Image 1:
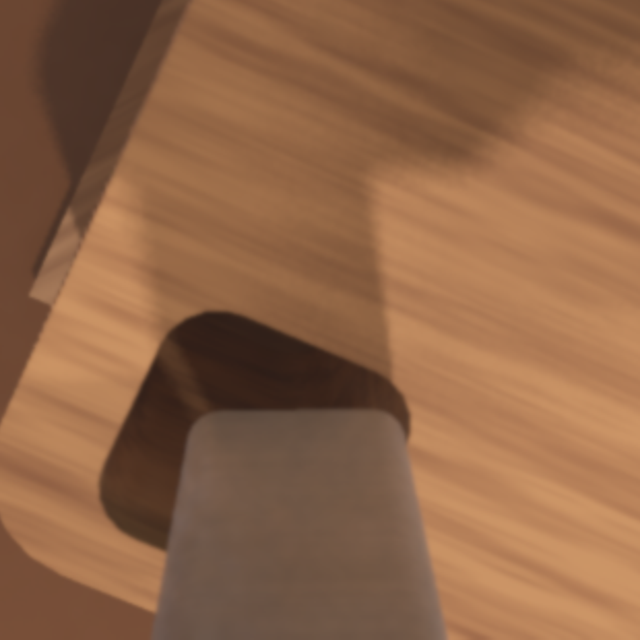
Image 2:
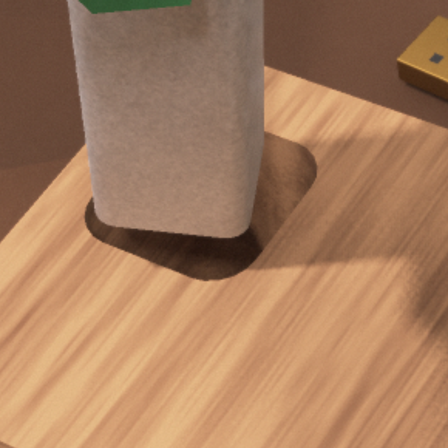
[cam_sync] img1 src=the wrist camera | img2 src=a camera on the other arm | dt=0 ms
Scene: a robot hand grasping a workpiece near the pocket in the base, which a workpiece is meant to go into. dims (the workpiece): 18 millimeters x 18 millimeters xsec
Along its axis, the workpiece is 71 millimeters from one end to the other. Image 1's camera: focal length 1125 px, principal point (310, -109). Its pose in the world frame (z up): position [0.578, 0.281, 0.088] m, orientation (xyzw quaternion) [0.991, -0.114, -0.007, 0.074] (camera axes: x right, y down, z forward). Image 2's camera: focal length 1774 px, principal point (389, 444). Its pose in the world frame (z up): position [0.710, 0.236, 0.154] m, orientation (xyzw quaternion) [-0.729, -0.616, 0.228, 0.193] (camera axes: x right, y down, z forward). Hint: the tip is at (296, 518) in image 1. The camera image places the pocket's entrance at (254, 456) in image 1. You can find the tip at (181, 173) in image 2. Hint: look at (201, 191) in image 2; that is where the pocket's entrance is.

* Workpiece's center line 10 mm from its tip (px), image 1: (297, 593)
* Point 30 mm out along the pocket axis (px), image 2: (150, 2)
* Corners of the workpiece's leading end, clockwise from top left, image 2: (118, 109), (267, 125), (247, 241), (90, 224)
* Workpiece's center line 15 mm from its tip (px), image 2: (175, 82)
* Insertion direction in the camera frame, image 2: [0.09, 0.56, 0.82]
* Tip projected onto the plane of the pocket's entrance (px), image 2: (192, 215)
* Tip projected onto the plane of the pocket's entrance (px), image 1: (297, 461)
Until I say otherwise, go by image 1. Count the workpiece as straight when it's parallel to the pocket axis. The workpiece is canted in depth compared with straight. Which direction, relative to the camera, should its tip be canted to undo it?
Toward the camera
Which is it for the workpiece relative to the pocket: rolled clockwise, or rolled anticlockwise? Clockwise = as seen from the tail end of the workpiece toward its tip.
Anticlockwise
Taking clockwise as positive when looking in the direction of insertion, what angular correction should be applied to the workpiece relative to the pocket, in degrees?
25°
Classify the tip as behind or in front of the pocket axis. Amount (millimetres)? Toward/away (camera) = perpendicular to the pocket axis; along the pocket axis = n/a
Behind, 0.3 mm
